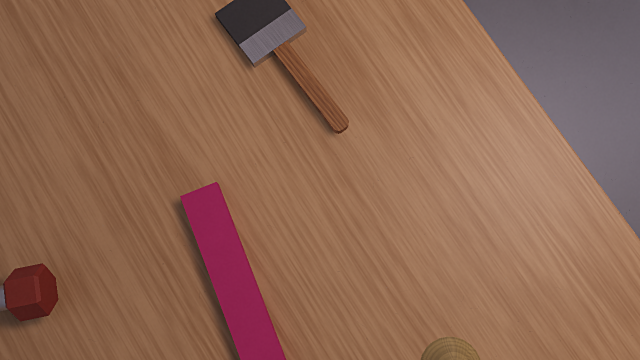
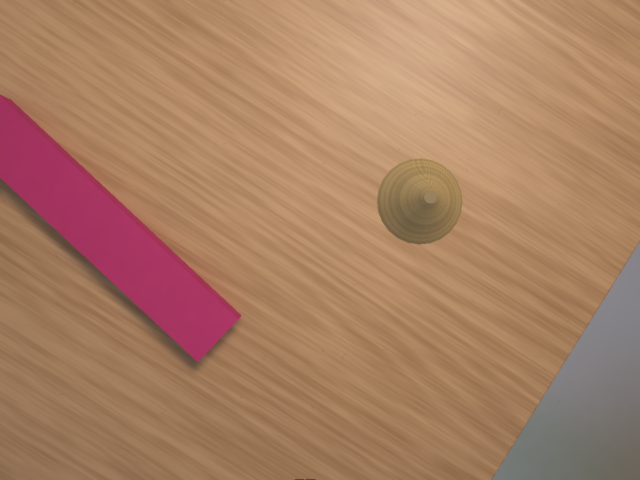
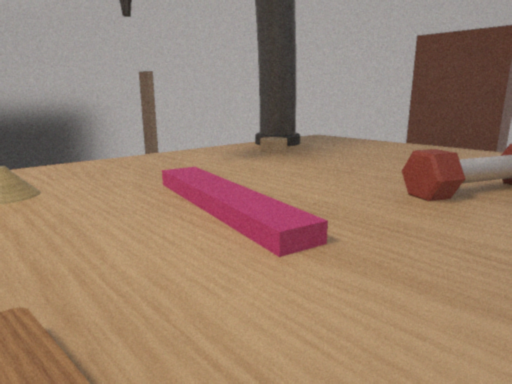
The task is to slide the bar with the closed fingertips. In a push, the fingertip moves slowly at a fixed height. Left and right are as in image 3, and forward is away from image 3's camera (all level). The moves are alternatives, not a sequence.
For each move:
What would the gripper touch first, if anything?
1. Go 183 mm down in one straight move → The table
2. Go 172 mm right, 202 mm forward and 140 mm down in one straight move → Nothing
